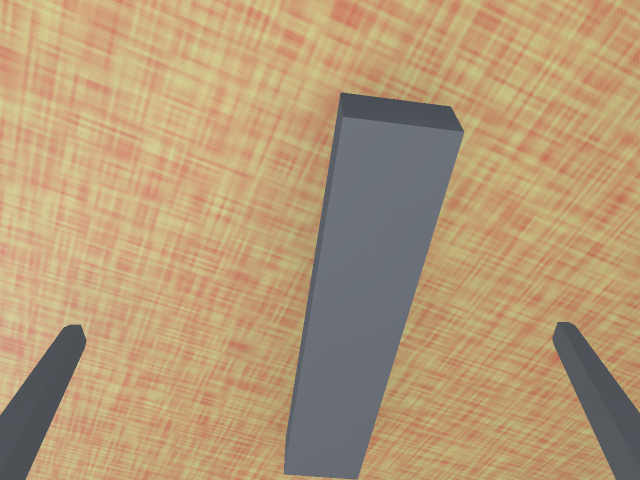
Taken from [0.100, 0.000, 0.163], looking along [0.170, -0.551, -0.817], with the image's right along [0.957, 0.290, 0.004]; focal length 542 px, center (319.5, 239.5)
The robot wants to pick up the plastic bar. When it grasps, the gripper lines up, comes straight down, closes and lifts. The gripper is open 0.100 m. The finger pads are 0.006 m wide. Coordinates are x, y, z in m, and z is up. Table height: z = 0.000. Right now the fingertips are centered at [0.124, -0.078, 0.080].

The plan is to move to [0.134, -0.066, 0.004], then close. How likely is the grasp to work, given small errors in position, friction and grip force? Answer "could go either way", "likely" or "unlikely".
likely

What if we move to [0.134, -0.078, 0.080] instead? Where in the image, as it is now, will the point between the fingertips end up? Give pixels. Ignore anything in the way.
[362, 340]

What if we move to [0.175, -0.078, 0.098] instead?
[561, 445]

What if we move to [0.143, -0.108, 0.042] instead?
[351, 321]
